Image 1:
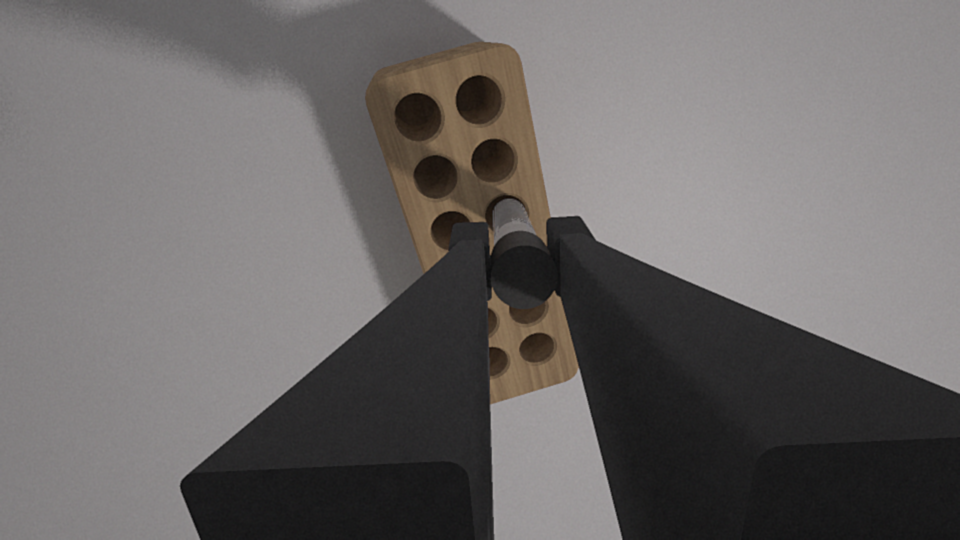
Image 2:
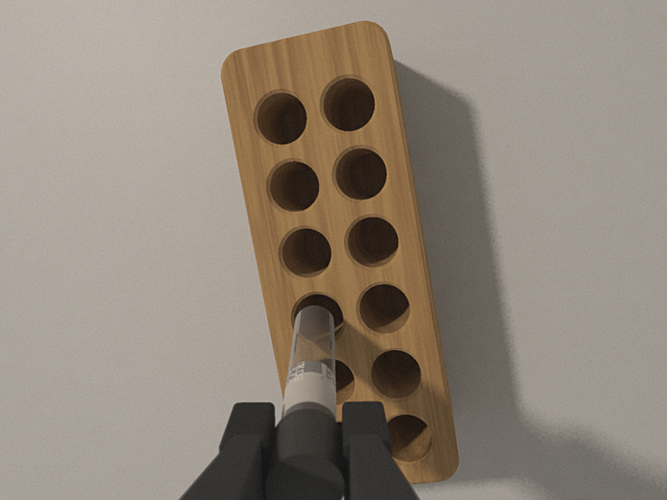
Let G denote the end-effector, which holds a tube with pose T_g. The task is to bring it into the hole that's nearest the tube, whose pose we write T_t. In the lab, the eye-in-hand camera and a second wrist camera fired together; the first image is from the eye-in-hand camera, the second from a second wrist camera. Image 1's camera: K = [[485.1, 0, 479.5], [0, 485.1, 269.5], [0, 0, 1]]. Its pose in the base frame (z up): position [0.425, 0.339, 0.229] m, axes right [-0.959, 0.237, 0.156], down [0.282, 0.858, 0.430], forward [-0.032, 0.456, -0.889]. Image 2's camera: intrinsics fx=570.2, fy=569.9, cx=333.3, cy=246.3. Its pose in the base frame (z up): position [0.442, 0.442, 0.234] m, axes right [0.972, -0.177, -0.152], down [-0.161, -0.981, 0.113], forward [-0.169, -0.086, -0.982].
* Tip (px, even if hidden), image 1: (509, 215)
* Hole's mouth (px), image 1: (506, 216)
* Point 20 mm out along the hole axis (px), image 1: (518, 235)
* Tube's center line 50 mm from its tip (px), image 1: (517, 249)
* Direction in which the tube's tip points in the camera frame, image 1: [0.01, -0.29, 0.96]
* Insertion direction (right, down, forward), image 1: [-0.16, -0.43, 0.89]
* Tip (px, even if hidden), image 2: (314, 322)
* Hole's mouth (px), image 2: (318, 319)
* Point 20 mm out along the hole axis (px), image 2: (305, 336)
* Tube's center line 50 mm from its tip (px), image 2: (309, 412)
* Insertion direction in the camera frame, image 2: [0.15, -0.11, 0.98]
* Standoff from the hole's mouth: 1.4 mm
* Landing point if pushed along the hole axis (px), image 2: (315, 321)
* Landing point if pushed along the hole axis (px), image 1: (508, 213)
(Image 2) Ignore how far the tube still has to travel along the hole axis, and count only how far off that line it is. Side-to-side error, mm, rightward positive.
-0.9 mm
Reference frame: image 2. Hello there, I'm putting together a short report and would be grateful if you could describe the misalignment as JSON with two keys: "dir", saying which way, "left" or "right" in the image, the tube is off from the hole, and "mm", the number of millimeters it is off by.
{"dir": "left", "mm": 0.9}
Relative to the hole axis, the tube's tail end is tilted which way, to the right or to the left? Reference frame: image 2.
Right
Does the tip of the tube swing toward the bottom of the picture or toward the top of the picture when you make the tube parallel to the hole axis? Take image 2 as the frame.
Down
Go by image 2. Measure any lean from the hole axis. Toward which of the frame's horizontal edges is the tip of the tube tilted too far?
Toward the top edge
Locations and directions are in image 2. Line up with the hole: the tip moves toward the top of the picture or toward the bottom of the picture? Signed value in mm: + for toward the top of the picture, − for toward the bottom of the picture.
0.7
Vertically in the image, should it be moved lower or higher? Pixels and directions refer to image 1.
Lower
